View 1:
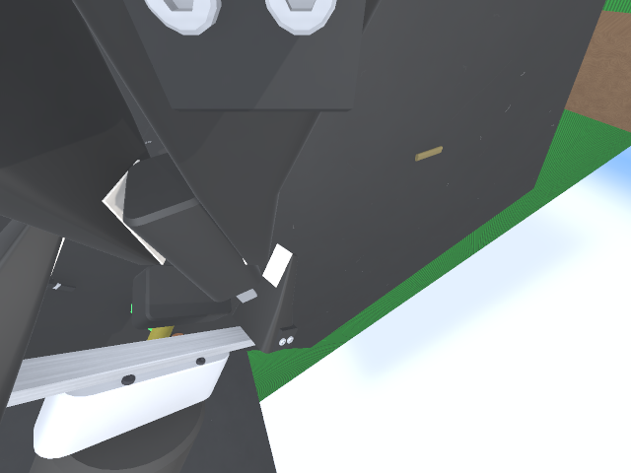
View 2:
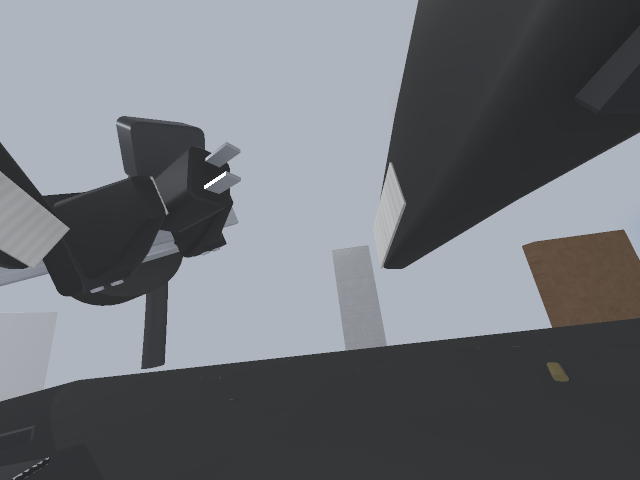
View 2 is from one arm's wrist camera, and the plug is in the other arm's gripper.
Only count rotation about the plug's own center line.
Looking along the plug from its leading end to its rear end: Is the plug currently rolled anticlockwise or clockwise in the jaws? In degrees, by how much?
clockwise, 25 degrees
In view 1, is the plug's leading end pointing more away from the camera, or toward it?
away
